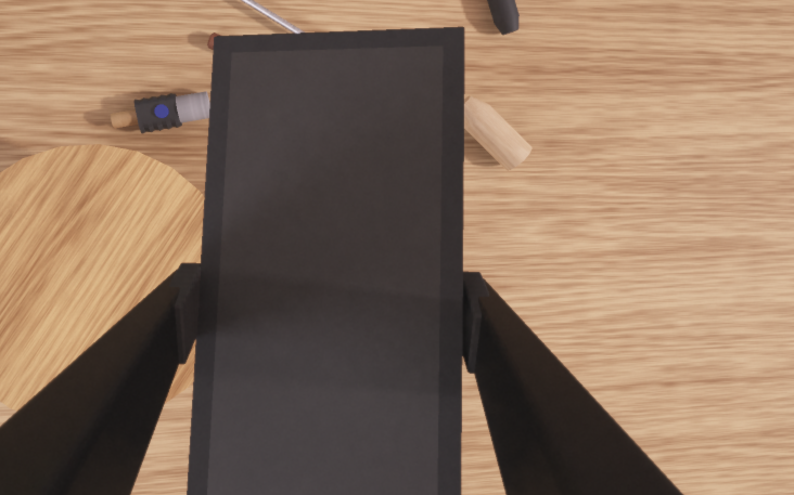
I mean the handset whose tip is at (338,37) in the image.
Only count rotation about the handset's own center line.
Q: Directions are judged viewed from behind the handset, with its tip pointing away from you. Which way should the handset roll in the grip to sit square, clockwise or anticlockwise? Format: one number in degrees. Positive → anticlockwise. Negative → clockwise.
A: -11
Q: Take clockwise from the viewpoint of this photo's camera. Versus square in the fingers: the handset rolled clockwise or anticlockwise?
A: anticlockwise
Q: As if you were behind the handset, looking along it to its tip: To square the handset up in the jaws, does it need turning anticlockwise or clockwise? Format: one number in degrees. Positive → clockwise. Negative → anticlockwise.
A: +11
